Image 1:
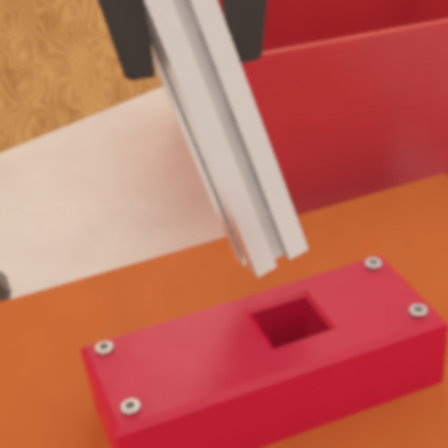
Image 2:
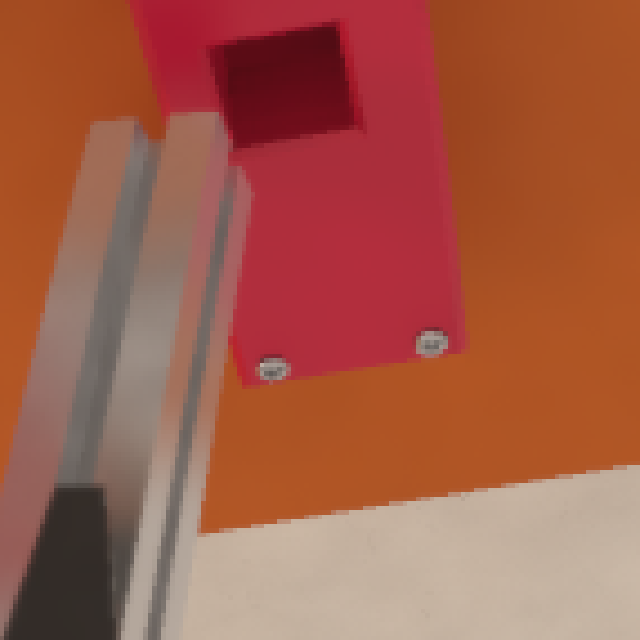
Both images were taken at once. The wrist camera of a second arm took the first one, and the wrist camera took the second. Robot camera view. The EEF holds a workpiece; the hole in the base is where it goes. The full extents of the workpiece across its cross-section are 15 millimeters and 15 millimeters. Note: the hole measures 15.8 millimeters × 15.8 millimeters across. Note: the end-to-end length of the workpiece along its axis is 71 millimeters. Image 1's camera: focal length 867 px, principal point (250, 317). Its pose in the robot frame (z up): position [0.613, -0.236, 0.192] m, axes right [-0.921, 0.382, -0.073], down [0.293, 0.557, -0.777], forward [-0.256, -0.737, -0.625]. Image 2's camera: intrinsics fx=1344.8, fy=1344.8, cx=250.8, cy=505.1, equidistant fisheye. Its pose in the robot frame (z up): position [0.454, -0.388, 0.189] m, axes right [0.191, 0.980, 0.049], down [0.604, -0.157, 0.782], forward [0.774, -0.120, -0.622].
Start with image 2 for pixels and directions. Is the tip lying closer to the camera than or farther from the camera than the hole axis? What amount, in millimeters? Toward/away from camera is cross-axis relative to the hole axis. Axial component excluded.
0.6 mm farther

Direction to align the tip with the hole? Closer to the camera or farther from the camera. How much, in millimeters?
0.6 mm closer

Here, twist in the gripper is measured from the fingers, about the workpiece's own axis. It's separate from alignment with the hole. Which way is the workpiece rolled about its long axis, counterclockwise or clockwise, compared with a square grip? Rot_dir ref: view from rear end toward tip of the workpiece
Counterclockwise

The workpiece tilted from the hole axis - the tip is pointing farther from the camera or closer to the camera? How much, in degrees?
14° closer

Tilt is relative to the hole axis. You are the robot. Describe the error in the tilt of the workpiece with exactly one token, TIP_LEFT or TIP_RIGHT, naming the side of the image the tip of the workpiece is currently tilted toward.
TIP_RIGHT

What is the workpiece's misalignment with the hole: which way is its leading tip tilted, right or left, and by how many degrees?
Right, 11 degrees

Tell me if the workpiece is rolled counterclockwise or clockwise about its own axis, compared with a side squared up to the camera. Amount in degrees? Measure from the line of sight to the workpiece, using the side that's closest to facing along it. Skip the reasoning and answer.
25° counterclockwise

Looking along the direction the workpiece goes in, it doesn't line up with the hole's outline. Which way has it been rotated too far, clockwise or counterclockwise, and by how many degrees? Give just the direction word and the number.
counterclockwise 3

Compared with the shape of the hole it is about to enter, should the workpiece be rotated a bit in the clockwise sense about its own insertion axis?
Yes

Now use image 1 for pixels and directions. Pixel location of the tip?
(271, 254)

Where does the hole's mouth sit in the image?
(289, 318)

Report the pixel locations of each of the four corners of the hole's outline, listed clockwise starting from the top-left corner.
(249, 310), (304, 293), (331, 326), (274, 345)

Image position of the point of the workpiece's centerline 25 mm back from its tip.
(237, 169)

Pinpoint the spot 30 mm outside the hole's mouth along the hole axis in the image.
(284, 219)

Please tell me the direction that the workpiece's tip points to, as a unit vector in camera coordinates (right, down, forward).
[0.34, 0.80, 0.49]

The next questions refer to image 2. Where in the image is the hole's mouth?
(284, 92)

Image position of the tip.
(173, 158)

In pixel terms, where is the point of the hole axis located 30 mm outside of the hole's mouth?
(303, 251)

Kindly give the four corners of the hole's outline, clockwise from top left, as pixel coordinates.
(206, 52), (338, 27), (357, 132), (233, 154)

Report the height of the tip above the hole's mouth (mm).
11.2

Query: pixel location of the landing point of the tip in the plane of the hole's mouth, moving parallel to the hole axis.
(173, 104)

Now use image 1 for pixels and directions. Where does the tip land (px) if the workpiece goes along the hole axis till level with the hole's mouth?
(273, 288)

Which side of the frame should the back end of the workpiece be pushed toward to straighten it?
Right

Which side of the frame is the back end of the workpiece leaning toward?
Left
